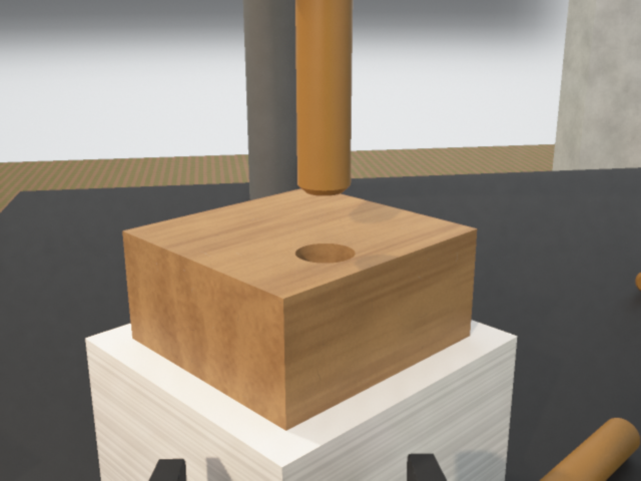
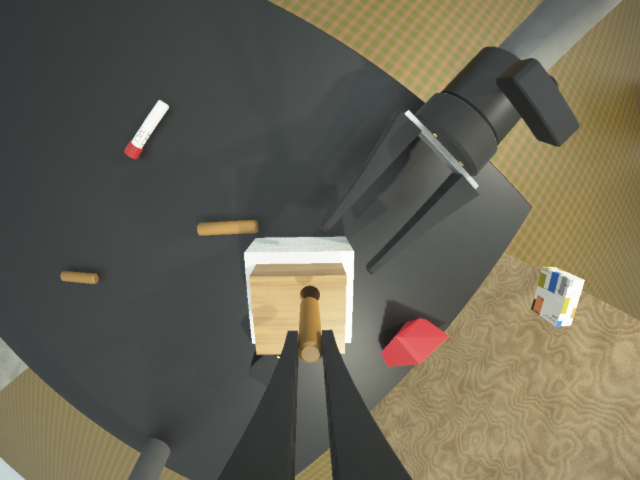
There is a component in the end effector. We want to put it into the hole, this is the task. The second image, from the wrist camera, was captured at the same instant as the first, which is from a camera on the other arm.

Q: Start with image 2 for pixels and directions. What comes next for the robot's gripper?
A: It's lined up and straight, so slide it straight in.
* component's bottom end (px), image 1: (324, 191)
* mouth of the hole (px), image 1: (325, 252)
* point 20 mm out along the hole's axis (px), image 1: (325, 181)
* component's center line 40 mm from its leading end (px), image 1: (324, 36)
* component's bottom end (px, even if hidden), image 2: (309, 304)
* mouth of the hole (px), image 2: (309, 295)
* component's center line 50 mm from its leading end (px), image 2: (310, 337)
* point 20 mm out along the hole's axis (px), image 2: (310, 305)
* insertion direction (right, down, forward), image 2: [-0.04, -0.22, 0.97]
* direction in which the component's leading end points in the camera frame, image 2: [-0.04, -0.22, 0.98]
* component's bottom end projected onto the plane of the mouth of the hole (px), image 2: (309, 296)
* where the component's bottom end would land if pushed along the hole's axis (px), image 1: (324, 251)
